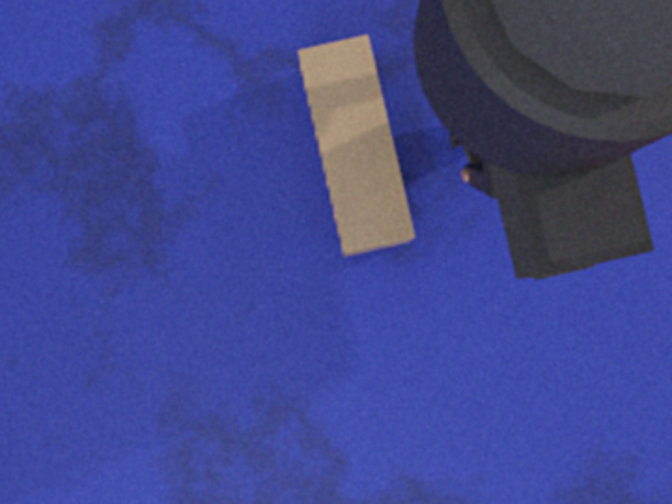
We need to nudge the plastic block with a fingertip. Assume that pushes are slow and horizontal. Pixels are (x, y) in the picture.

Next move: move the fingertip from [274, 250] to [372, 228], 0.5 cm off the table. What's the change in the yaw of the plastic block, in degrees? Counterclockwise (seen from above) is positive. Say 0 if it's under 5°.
36

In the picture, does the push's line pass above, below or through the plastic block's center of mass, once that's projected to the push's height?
Below it

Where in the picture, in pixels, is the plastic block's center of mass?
[355, 150]

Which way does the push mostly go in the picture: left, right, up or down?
right
